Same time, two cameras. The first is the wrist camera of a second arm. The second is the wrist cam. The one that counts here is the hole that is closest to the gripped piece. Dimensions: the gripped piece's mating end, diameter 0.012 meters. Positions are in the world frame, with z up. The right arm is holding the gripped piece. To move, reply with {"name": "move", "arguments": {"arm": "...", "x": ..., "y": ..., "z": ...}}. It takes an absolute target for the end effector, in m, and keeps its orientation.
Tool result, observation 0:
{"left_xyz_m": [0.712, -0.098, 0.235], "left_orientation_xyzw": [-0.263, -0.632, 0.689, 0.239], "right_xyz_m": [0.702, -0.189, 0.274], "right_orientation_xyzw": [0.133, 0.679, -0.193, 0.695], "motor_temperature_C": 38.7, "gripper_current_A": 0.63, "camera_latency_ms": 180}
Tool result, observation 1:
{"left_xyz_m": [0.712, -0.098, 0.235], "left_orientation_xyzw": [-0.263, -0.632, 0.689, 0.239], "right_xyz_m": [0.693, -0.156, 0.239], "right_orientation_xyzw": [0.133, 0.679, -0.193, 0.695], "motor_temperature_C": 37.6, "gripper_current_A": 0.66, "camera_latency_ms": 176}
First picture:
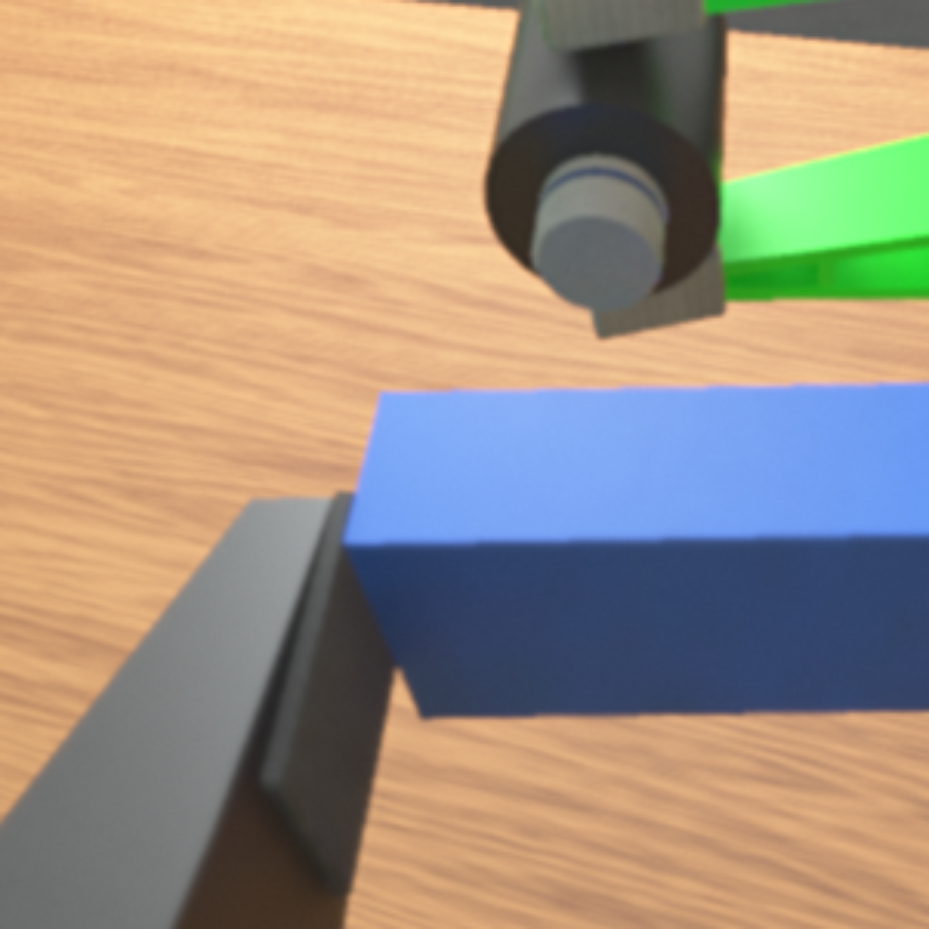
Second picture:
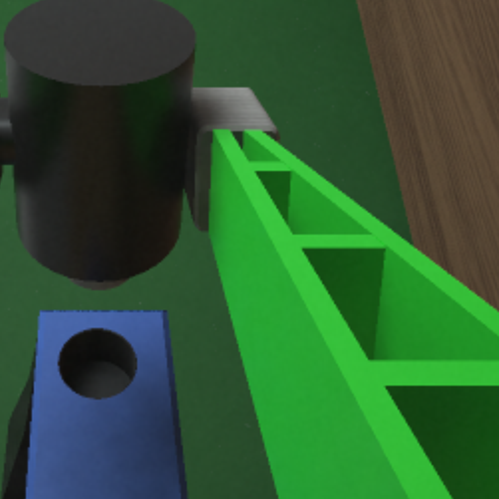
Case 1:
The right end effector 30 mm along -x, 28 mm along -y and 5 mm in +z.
{"name": "move", "arguments": {"arm": "right", "x": 0.663, "y": -0.184, "z": 0.244}}

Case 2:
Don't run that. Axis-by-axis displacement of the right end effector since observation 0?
[-0.009, 0.033, -0.035]
